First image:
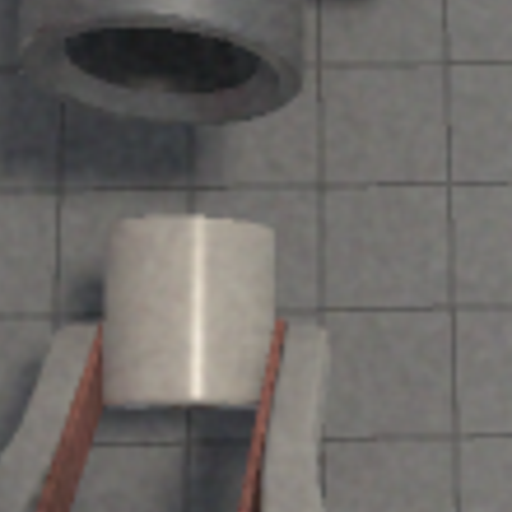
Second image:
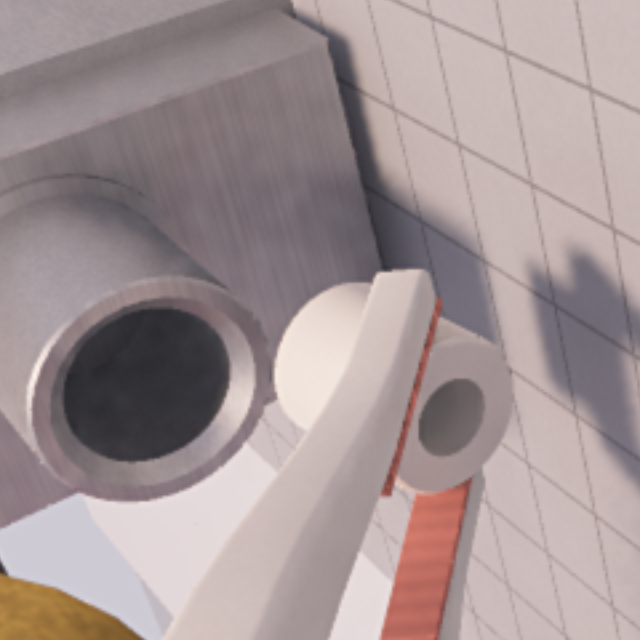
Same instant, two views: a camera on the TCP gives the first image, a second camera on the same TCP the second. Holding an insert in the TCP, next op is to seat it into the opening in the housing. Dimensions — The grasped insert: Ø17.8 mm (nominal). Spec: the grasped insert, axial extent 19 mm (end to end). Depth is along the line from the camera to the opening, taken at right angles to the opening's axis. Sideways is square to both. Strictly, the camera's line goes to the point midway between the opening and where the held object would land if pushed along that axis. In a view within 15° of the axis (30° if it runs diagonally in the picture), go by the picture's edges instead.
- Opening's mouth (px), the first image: (162, 76)
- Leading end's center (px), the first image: (190, 230)
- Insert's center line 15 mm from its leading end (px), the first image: (188, 370)
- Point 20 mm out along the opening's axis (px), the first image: (152, 275)
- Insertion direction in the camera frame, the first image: [0.00, -0.98, 0.22]
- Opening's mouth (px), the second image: (156, 393)
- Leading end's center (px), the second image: (344, 358)
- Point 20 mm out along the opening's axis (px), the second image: (234, 474)
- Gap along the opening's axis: 9.9 mm
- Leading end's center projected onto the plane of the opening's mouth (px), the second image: (303, 324)
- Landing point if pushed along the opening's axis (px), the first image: (194, 142)

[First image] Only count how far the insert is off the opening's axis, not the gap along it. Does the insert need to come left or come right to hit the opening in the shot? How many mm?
Left, 3.6 mm

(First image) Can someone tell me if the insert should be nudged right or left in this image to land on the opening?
It should be nudged left.

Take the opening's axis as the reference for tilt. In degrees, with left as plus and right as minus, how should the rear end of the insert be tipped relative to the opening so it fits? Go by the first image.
+2°

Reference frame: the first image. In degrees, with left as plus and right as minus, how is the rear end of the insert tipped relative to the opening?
-2°

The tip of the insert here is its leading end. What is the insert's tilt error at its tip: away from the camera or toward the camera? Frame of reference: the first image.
The tip is off by 8° toward the camera.

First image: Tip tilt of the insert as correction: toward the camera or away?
As correction, the tip should be tilted 8° away from the camera.

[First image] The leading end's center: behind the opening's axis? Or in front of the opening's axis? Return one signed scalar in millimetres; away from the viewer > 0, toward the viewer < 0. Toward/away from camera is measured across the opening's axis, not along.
17.7

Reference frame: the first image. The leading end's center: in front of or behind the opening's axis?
Behind

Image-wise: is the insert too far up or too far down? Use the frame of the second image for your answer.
Too far up

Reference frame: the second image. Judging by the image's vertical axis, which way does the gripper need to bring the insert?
Down
